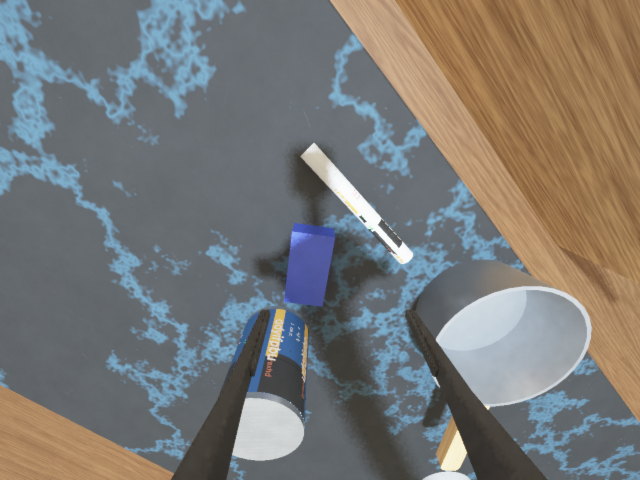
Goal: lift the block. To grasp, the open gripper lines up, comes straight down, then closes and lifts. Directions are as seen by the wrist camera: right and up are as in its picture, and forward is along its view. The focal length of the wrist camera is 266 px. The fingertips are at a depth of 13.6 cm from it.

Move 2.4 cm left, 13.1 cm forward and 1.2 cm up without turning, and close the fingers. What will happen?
It's held firmly, and lifts cleanly.

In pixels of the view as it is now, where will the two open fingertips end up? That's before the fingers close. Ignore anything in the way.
(270, 264) and (339, 264)

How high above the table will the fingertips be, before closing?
0.7 cm

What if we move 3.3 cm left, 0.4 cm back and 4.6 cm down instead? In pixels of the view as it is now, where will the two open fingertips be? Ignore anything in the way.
(201, 407) and (340, 407)

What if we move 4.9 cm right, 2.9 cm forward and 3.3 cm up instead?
(357, 246) and (468, 246)
